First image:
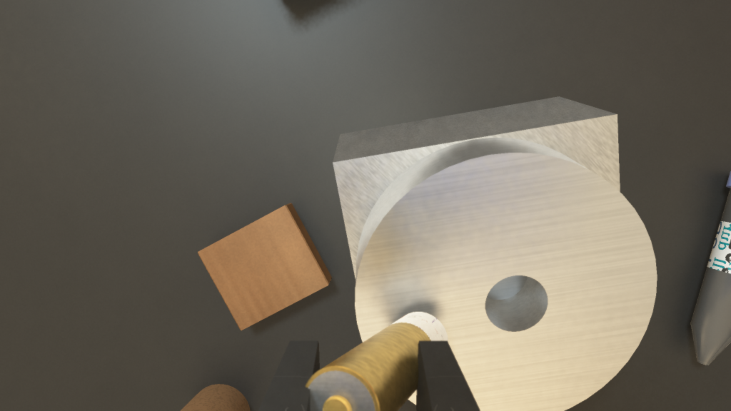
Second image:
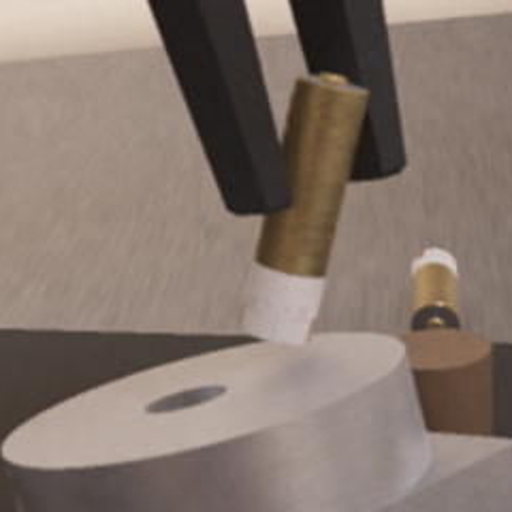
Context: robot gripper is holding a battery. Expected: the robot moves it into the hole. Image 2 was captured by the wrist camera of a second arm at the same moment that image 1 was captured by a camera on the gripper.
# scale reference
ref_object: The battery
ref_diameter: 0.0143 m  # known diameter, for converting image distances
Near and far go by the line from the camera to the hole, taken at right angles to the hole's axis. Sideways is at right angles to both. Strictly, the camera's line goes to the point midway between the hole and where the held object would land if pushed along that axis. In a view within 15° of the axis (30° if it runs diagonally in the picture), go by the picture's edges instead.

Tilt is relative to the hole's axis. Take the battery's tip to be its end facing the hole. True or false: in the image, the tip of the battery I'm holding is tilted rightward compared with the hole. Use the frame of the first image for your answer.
True

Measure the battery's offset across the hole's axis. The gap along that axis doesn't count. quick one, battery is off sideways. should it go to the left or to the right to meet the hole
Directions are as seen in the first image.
to the right

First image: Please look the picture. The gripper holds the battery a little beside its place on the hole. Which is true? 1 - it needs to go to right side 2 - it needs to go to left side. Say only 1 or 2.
1

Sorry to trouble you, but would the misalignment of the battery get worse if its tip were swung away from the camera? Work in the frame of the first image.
Yes

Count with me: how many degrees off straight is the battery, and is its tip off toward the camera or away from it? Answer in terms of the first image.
23 degrees, away from the camera.
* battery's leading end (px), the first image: (420, 339)
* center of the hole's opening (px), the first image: (516, 304)
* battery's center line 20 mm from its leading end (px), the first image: (395, 361)
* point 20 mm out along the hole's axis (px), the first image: (540, 346)
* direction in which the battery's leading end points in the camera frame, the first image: [0.36, 0.00, 0.93]
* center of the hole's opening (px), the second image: (185, 399)
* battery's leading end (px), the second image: (274, 333)
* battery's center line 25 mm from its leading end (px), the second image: (302, 210)
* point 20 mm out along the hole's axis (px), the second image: (157, 295)
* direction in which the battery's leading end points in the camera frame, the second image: [-0.20, 0.96, 0.20]
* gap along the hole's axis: 4.7 mm
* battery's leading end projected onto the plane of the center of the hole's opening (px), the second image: (280, 356)
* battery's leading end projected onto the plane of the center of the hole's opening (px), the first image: (419, 330)

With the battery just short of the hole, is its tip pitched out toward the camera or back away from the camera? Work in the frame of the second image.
Back away from the camera

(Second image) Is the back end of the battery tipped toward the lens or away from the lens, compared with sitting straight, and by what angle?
Toward the lens, 7°

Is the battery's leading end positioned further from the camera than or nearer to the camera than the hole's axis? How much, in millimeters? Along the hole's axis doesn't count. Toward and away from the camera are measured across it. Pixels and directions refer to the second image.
further, 16.9 mm

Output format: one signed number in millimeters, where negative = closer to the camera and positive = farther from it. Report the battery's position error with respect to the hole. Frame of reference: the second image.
16.9
